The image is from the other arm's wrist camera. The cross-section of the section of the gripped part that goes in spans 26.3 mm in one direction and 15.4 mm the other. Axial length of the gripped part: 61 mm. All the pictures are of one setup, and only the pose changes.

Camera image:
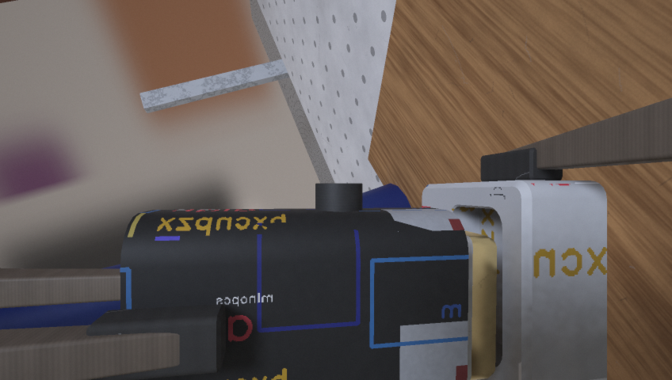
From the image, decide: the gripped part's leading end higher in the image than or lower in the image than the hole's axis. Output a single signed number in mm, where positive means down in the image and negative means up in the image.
+4

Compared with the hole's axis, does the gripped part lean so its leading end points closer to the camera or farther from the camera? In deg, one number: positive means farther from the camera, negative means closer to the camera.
0

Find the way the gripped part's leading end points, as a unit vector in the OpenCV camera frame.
[0.98, 0.00, 0.19]

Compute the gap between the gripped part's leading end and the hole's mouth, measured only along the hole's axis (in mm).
2 mm

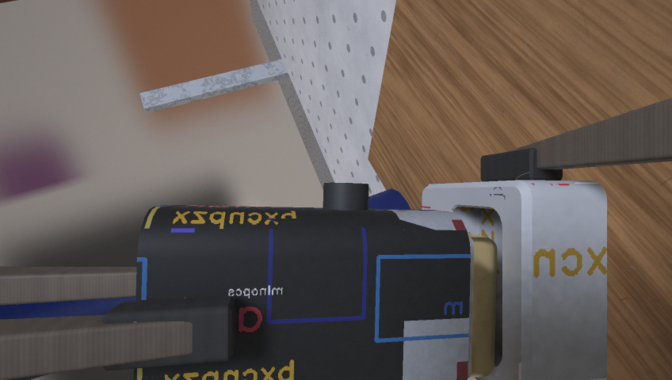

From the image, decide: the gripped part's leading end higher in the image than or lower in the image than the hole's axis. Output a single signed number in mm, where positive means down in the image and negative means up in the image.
+4

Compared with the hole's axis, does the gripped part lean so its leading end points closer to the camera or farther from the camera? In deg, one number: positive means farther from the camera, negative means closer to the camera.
+1

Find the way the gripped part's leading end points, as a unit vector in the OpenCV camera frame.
[0.98, 0.03, 0.20]

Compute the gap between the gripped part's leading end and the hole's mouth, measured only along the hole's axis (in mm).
1 mm

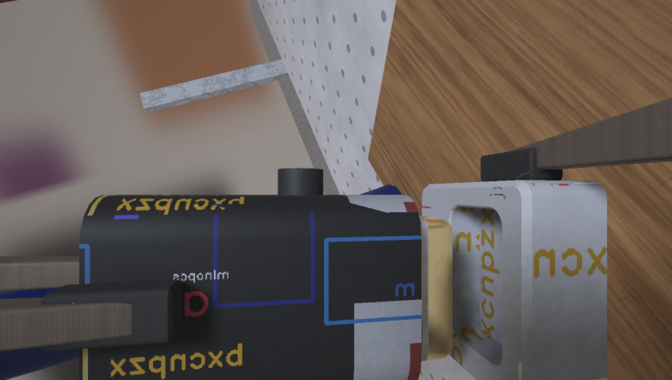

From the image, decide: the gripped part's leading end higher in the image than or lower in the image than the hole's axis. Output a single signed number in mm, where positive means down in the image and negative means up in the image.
0

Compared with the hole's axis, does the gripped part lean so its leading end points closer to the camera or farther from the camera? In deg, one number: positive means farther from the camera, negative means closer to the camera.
0

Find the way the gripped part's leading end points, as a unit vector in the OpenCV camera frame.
[0.98, 0.00, 0.19]

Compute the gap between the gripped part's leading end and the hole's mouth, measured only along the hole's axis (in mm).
9 mm

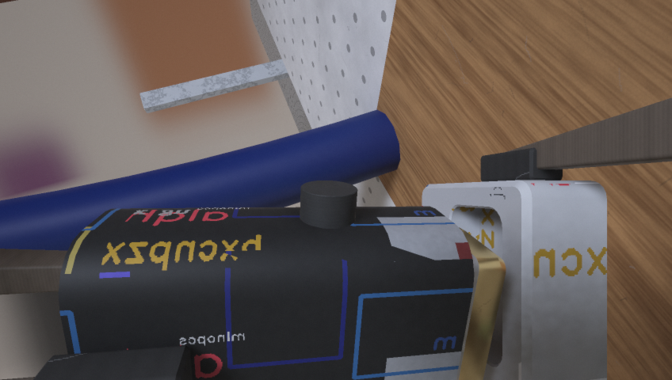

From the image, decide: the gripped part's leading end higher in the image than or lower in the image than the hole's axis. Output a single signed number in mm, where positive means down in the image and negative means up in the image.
+5

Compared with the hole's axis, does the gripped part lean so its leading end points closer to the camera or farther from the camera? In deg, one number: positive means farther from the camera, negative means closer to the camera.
0

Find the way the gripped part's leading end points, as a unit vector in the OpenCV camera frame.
[0.98, 0.00, 0.19]

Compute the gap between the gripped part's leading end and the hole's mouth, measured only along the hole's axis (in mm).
5 mm

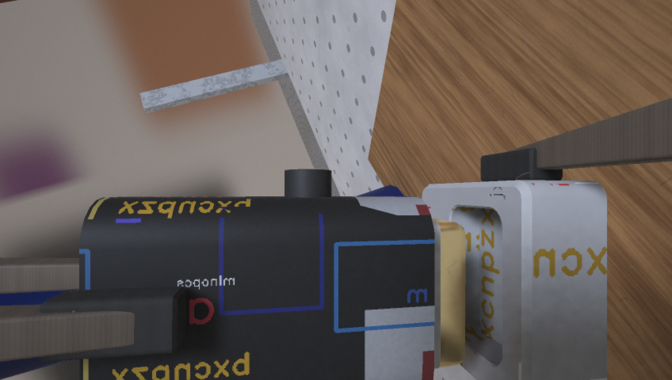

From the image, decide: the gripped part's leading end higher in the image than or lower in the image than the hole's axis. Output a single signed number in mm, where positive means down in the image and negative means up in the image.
+1

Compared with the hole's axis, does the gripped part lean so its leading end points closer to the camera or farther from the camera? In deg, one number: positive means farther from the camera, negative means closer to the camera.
0

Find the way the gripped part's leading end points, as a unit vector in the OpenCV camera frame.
[0.98, 0.00, 0.19]

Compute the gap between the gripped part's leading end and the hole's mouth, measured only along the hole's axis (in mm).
7 mm

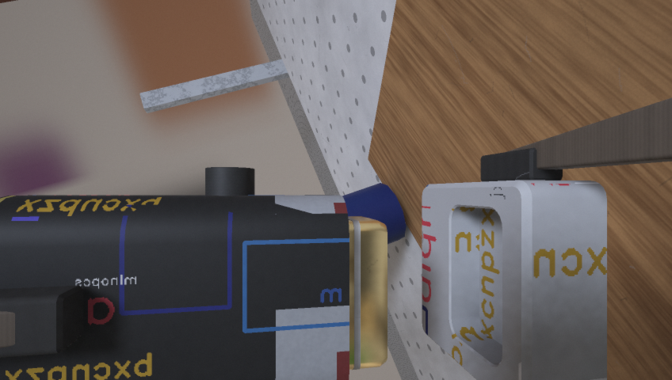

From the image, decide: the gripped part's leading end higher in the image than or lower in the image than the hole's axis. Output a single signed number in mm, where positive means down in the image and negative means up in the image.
0

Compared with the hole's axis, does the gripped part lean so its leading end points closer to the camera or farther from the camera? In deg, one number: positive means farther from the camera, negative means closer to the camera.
0

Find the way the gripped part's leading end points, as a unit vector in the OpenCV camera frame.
[0.98, 0.00, 0.19]

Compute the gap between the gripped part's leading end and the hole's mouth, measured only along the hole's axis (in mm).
21 mm

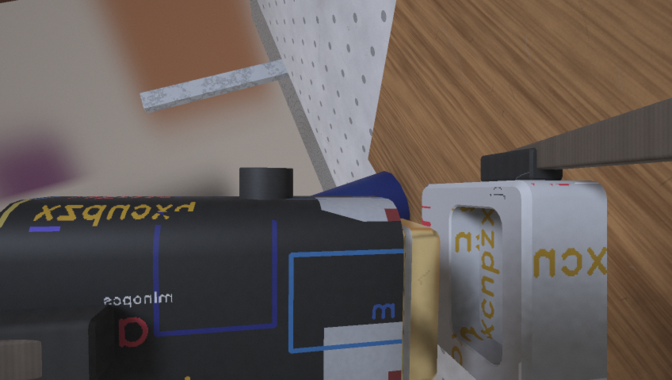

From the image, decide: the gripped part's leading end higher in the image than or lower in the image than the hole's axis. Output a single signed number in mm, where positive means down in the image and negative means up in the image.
+2

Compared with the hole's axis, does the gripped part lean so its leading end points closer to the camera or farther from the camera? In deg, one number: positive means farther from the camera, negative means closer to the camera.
+1

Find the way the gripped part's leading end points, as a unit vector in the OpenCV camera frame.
[0.98, 0.00, 0.20]

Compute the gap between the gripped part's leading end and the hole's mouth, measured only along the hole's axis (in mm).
15 mm

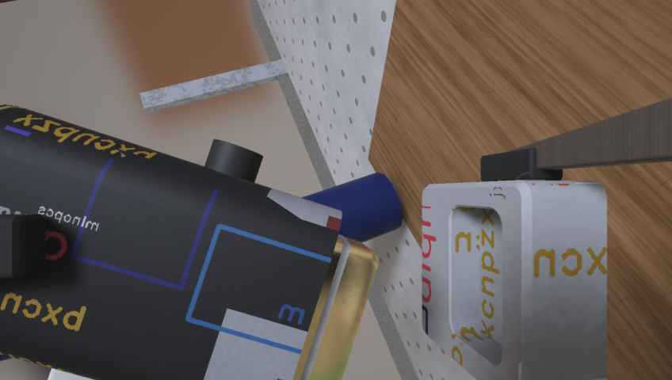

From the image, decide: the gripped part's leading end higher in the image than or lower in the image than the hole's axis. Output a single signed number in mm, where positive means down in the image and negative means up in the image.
+6

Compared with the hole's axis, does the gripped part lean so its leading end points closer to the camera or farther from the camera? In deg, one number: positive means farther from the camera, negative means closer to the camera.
0

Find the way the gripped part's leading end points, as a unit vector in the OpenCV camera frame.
[0.95, 0.31, 0.07]

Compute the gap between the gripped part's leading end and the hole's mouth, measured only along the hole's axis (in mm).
28 mm
